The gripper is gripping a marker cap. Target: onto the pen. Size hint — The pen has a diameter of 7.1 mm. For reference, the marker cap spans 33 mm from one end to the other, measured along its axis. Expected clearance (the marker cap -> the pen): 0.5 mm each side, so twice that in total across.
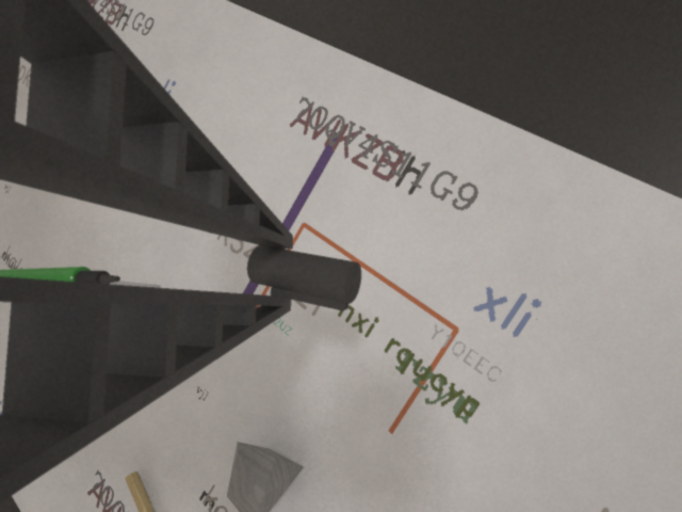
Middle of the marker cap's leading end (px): [257, 264]
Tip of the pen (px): [117, 278]
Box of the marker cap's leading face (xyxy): [246, 245, 268, 283]
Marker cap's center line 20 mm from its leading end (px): [314, 275]
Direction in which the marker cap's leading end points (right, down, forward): [-0.91, -0.16, 0.39]
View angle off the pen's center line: 38°
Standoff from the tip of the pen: 62.2 mm
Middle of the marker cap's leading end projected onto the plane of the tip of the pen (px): [121, 268]
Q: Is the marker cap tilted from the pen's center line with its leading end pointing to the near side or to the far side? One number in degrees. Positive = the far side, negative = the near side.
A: -4
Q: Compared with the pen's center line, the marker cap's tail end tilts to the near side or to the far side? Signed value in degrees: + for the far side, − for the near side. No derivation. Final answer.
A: 4
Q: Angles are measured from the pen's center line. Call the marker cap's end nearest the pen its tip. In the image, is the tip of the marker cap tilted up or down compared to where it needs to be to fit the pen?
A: up
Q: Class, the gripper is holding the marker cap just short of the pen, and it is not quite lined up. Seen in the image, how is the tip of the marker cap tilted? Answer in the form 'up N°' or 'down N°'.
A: up 11°
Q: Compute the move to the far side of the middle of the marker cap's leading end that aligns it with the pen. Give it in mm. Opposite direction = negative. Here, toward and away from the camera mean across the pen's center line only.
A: -1.8
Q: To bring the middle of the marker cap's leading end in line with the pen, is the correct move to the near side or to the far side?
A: Near side
